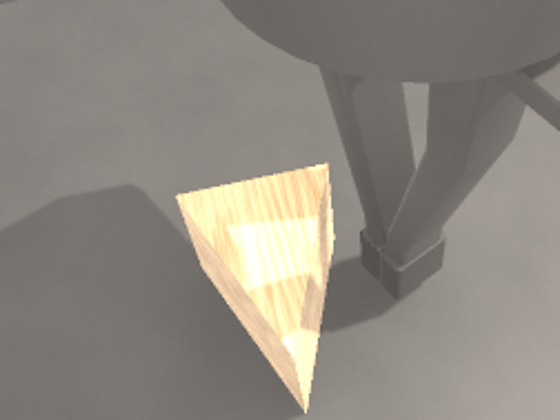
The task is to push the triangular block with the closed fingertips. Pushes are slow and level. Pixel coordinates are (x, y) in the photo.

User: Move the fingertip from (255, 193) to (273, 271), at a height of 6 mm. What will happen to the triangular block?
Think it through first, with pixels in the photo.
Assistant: In the photo, it goes mostly down.
The center of mass is at (273, 270). Projected to the push's height, it's at (278, 293).
The push's line passes through the center of mass.
Pushing down, through the center of mass, slides it with almost no turn.
Answer: It slides along with almost no turn.
